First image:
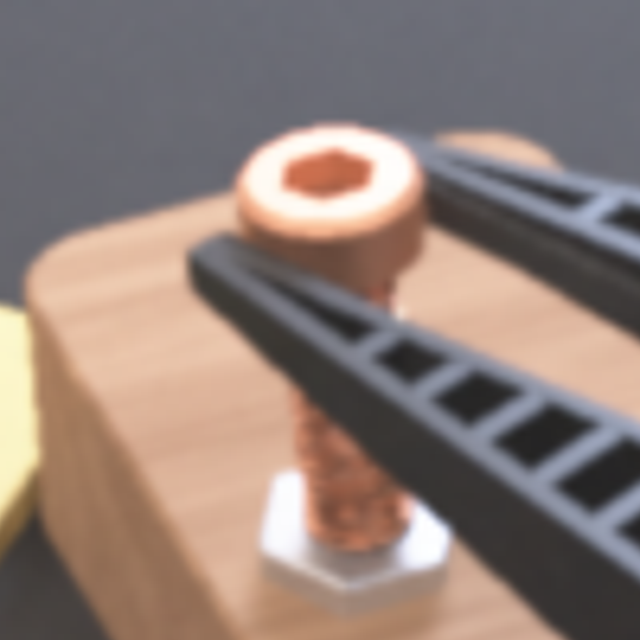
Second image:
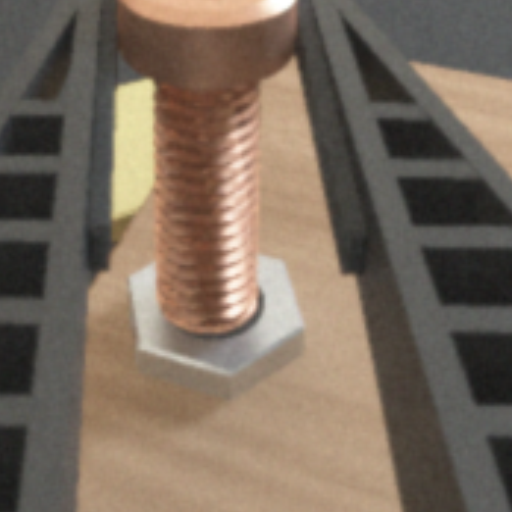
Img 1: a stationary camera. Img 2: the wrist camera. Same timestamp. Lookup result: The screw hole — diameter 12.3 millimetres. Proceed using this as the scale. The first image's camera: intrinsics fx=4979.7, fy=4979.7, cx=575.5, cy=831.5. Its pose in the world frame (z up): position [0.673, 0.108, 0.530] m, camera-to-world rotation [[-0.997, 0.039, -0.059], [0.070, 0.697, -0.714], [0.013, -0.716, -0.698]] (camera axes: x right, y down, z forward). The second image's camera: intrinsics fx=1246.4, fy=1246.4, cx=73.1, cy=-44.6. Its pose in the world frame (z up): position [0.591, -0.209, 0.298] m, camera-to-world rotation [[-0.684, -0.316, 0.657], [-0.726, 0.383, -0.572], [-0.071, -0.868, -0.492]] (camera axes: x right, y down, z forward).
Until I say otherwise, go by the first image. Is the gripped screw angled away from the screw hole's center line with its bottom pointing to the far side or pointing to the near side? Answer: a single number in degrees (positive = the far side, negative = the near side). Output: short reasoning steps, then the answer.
If it were straight, the gripped screw would be seen about 49° from end-on
It's seen about 54° from end-on
Its tail end leans 54 - 49 = 5° to the far side, so its bottom points to the near side
Answer: -5

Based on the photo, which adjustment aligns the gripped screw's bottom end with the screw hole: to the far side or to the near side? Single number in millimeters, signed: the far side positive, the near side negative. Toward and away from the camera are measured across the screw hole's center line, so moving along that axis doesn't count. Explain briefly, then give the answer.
The first image: bottom at (358,519), screw hole at (358,517)
The second image: bottom at (206,301), screw hole at (212,300)
Let g be the gap along the axis, d the offset away from the first image's camera, and s the offset to the right in the first image
s ≈ 0.0 mm
In the first image it looks -0.2 mm out along the axis: 0.76 g + 0.65 d = -0.2
In the second image it looks -0.8 mm across the axis (right is positive): 0.69 d + 0.73 s = -0.8
Solving: g = 0.7 mm, d = -1.2 mm
Answer: 1.2

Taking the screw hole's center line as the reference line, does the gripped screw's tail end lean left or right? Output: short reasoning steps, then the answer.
Bottom at (358,519)
30 mm back along its center line: (337,278)
If it were straight, that would be at (353,292)
The difference has a component of 15.6 px left
At about 9.95 px/mm, that's 15.6 / 9.95 = 1.6 mm
Its tail end leans asin(1.6 / 30) = 3° that way, so its bottom points right
Answer: left

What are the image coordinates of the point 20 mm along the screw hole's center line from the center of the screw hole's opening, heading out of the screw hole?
(354,368)

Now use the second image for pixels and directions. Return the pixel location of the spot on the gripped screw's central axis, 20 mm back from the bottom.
(206,157)

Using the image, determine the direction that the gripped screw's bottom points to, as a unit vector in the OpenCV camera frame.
[0.04, 0.91, 0.41]

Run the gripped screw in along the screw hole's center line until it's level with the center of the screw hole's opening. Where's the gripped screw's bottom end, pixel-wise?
(206,305)

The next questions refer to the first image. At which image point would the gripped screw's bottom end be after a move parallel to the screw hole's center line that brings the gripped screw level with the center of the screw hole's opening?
(358,524)
